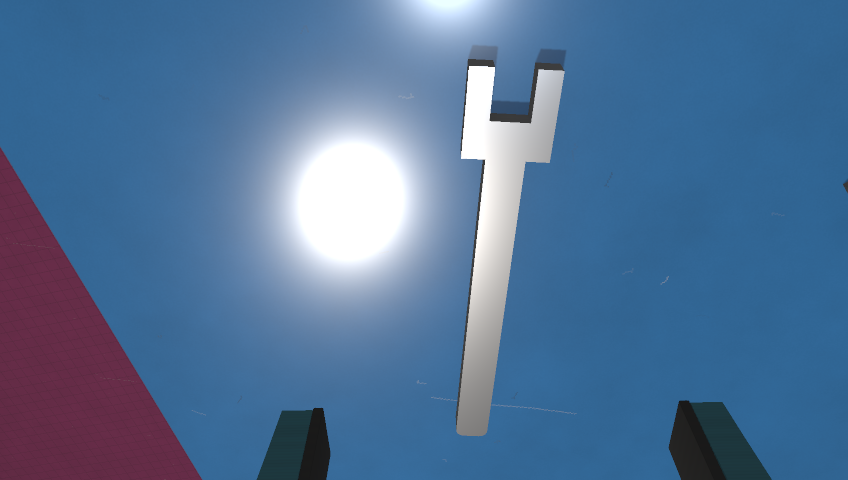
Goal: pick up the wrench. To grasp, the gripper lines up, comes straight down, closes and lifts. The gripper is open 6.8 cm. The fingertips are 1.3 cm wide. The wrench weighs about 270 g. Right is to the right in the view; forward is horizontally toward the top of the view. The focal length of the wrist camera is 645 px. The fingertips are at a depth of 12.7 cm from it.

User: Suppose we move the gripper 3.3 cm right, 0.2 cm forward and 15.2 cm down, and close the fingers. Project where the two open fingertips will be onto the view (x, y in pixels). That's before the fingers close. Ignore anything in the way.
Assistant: (463, 136) and (634, 130)

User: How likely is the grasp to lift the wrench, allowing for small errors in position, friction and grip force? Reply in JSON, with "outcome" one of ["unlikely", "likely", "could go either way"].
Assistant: {"outcome": "could go either way"}
